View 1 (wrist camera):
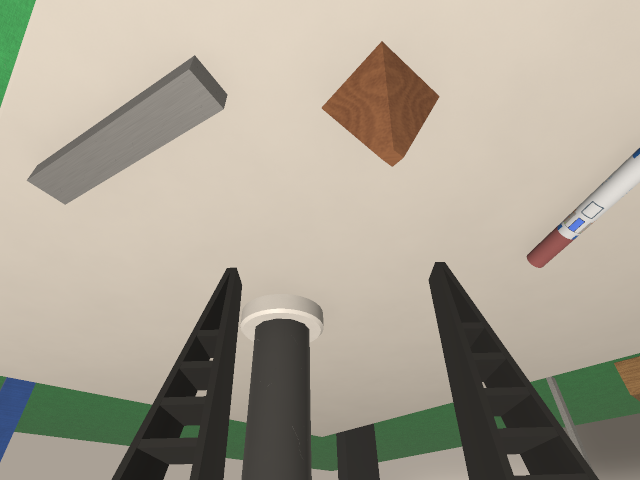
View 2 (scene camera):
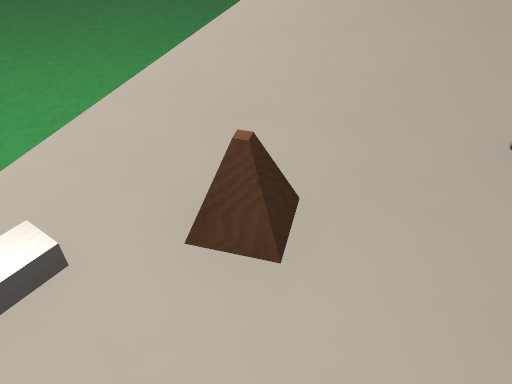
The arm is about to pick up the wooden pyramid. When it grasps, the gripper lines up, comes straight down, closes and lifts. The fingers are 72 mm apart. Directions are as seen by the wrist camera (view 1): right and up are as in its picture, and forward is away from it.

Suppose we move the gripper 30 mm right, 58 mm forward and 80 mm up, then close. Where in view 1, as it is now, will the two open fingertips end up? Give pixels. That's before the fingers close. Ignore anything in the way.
(320, 113) and (456, 110)

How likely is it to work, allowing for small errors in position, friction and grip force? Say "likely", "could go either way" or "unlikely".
unlikely
